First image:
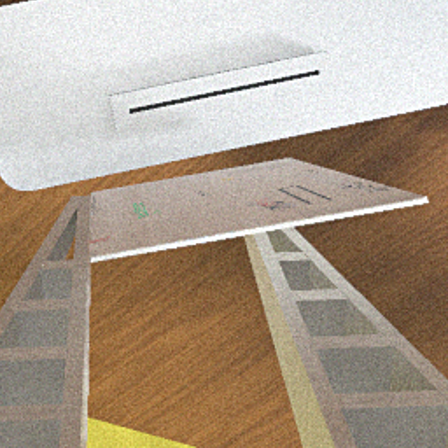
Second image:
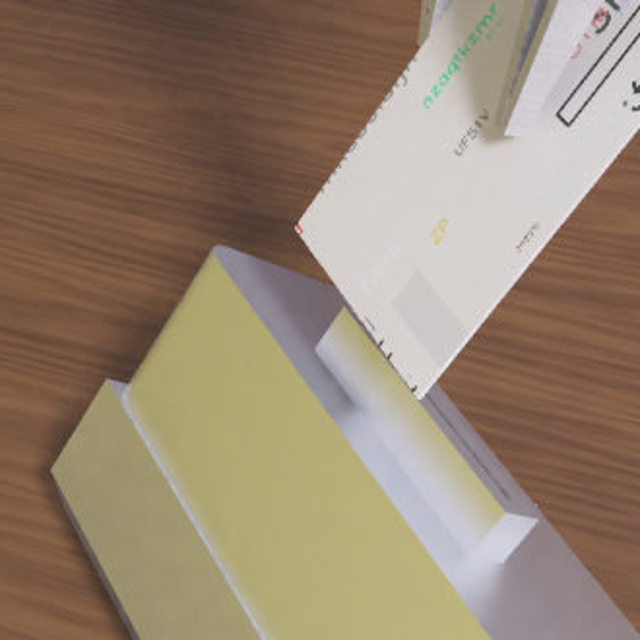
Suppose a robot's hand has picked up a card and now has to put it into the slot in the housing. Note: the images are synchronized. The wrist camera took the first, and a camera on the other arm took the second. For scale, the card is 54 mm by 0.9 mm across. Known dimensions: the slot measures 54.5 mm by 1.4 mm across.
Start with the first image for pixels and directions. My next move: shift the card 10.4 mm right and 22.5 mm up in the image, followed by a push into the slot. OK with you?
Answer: No. Roll the card 2° counterclockwise, as seen from its back end. Then make that move, and push it straight in.

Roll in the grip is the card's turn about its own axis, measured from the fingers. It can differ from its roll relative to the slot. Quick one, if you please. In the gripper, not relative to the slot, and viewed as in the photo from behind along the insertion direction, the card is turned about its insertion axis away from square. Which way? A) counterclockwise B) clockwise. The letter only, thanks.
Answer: A

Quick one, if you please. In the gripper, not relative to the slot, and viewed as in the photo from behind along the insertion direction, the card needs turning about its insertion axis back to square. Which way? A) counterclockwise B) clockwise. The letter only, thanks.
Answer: B
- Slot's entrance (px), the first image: [224, 91]
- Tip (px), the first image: [191, 176]
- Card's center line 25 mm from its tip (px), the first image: [204, 186]
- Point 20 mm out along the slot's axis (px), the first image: [237, 92]
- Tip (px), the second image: [353, 309]
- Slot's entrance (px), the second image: [437, 407]
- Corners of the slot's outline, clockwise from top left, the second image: [371, 327], [376, 329], [509, 496], [504, 495]
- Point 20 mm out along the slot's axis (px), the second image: [497, 328]
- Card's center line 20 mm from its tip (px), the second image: [416, 225]
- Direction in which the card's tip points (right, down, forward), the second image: [-0.60, 0.69, 0.40]
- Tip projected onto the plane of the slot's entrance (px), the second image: [332, 340]
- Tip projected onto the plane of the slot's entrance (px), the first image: [188, 173]

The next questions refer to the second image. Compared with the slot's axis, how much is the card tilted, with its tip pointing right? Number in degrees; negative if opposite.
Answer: -2

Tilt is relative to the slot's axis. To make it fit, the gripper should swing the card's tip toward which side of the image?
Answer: Right
